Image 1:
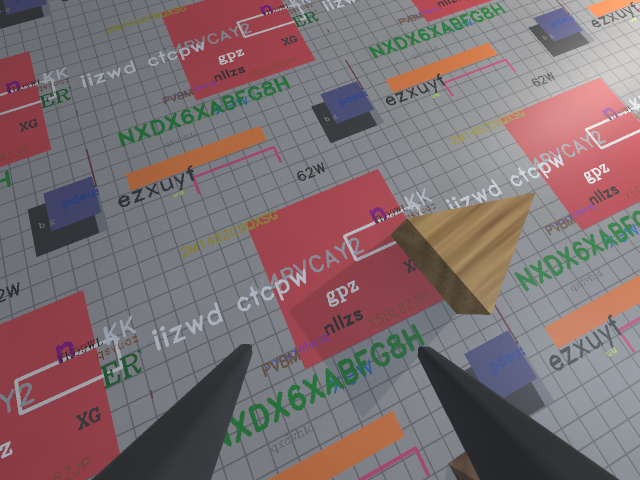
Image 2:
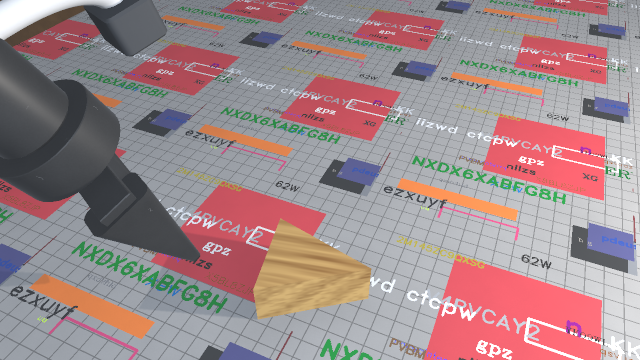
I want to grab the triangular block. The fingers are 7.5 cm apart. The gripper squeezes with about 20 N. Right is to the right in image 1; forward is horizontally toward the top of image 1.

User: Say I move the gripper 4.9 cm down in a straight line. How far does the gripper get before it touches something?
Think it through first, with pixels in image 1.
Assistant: Path of the gripper's tip: (335, 350) to (329, 339)
Height above the table: 4.3 cm to -0.6 cm
After 4.3 cm, a finger hits the table at (266, 343).
Answer: About 4.3 cm
